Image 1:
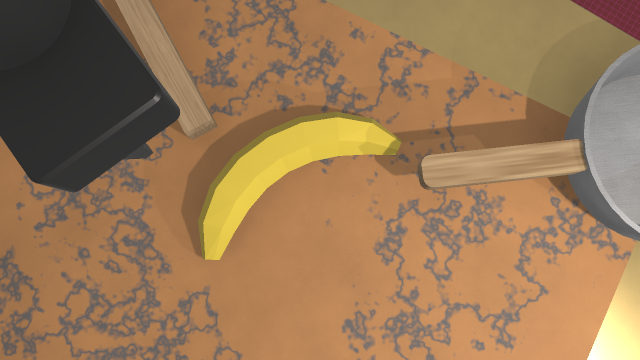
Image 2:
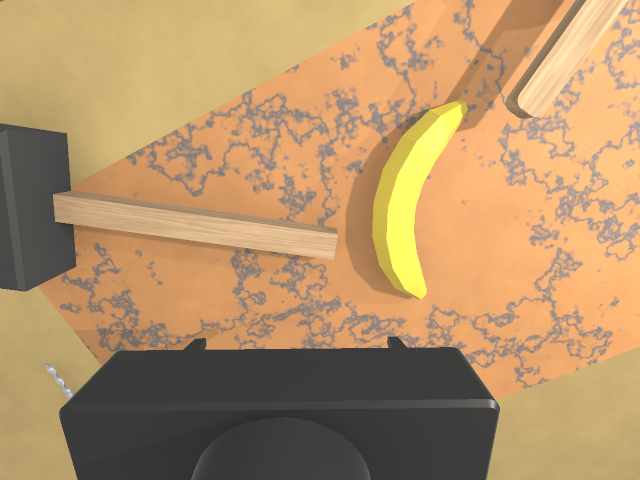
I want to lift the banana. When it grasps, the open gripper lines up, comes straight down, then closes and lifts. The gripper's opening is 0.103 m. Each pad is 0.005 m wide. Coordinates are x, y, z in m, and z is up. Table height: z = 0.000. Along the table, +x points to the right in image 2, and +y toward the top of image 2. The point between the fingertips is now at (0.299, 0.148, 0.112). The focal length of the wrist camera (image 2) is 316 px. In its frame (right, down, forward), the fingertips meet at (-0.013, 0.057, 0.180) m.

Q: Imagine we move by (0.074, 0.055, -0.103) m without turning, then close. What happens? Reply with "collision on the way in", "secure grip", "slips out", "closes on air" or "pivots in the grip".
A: secure grip

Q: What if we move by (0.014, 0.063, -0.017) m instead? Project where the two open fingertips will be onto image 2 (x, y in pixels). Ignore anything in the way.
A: (229, 226) and (411, 225)

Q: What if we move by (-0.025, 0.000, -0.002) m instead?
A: (163, 339) and (343, 338)

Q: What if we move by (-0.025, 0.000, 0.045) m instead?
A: (113, 403) and (352, 400)

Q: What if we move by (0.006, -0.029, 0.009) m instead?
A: (217, 395) and (398, 393)
